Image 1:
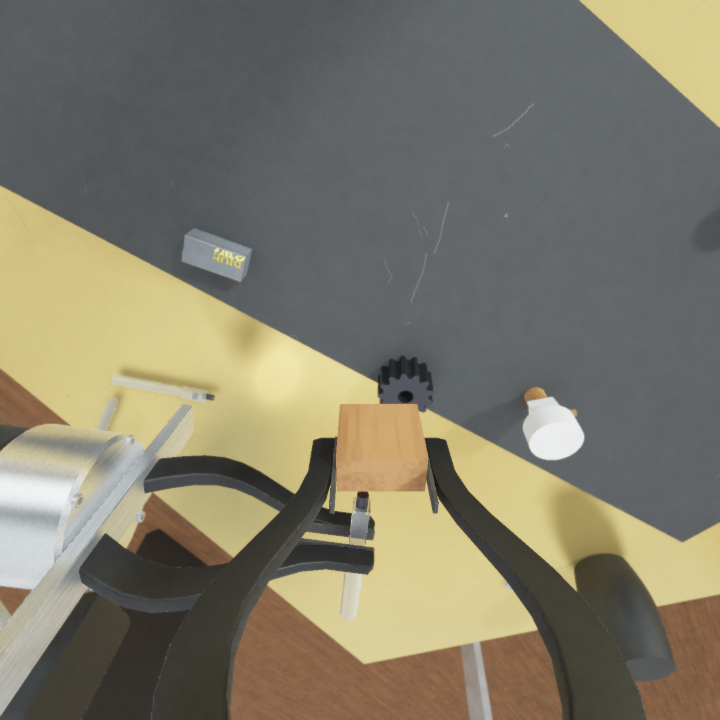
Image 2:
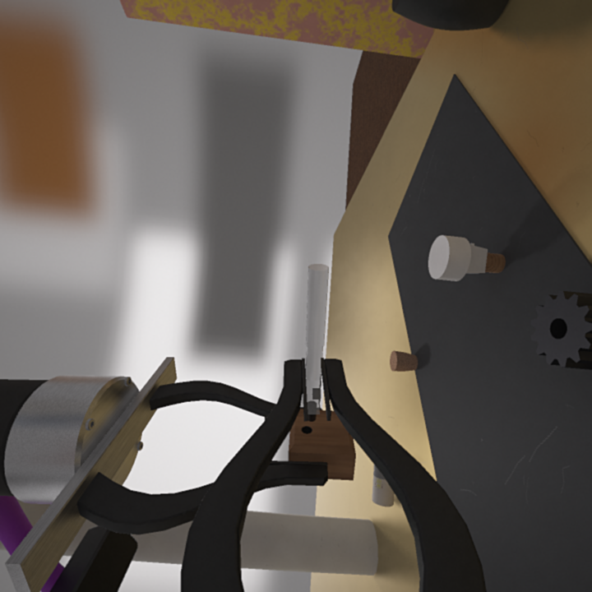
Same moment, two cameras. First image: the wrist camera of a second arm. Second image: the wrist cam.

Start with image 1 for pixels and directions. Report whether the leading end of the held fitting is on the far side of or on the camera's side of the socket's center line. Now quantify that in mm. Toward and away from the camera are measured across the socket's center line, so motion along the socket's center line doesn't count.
Far side, 2 mm

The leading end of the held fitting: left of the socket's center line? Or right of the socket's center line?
Left

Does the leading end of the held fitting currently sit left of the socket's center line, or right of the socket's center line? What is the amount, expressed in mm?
Left, 3 mm

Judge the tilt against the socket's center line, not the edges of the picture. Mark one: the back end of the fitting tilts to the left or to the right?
left

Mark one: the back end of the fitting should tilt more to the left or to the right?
right
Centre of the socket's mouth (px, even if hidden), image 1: (371, 479)
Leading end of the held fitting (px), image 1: (363, 494)
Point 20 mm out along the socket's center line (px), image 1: (371, 517)
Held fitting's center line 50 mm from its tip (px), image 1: (352, 577)
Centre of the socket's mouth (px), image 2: (306, 429)
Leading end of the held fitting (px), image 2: (311, 418)
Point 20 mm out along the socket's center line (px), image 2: (308, 395)
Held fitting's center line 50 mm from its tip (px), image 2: (315, 324)
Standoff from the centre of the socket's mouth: 9 mm
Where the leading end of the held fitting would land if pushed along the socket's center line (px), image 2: (310, 434)
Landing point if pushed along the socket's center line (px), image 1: (363, 475)
